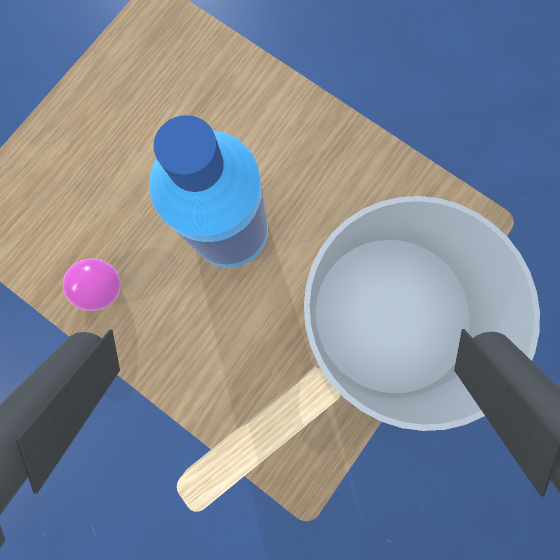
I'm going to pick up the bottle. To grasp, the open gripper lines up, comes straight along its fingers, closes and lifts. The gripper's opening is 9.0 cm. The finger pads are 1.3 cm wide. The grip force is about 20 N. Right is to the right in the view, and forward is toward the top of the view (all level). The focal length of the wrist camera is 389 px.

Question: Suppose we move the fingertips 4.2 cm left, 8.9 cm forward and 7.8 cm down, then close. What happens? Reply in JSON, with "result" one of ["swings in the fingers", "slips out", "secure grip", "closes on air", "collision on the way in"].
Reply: {"result": "secure grip"}

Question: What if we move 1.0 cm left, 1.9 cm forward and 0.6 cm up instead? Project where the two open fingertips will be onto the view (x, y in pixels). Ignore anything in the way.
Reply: (73, 276) and (423, 275)
